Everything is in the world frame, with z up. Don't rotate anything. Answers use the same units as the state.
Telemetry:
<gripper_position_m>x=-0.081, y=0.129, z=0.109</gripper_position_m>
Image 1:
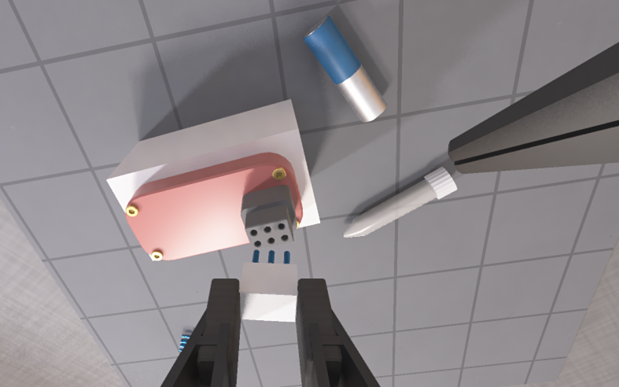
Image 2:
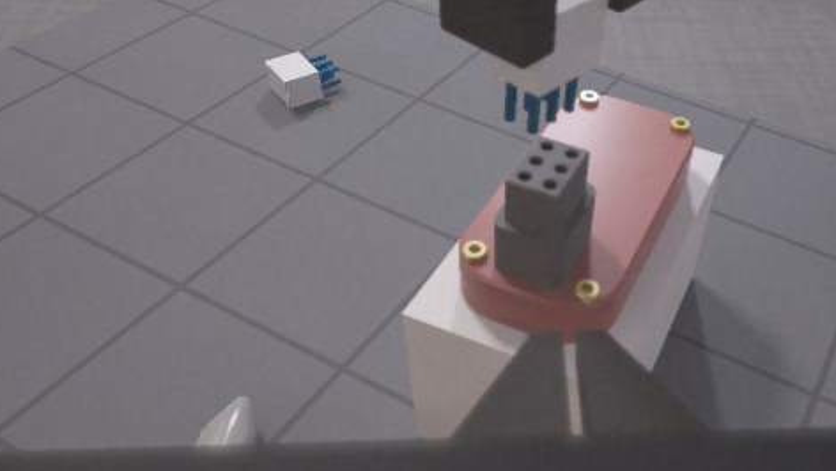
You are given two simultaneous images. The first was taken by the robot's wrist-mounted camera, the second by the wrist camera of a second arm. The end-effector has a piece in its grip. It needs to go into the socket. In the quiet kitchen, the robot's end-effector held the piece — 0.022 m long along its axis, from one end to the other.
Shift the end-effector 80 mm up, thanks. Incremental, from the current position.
x=0.000, y=0.000, z=0.080
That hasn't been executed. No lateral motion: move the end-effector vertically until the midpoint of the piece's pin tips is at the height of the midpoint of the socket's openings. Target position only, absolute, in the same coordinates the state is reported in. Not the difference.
x=-0.081, y=0.129, z=0.099
